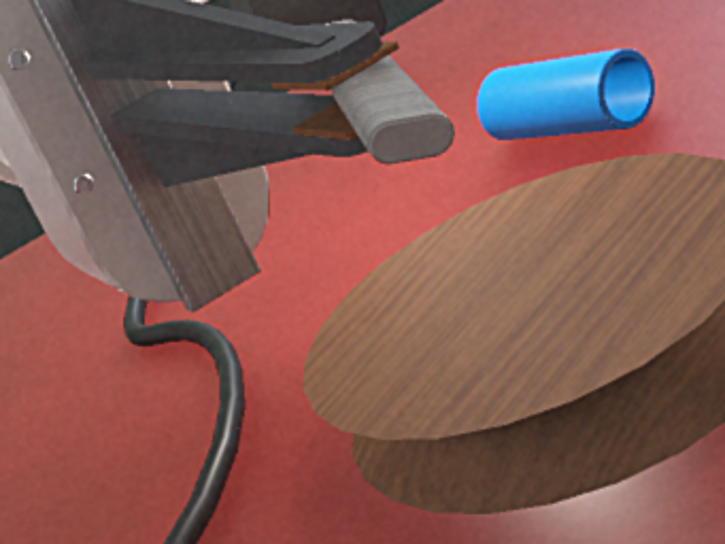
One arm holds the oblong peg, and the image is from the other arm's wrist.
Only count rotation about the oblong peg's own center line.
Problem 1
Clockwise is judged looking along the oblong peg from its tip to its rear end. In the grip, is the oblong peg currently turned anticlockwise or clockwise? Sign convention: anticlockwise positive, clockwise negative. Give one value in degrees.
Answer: -17
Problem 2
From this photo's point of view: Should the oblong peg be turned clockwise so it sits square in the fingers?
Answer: No
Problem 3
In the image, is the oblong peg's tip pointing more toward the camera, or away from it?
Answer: Toward
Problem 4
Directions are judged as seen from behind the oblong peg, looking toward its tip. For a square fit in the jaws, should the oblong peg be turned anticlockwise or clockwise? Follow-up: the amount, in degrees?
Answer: 17 deg clockwise
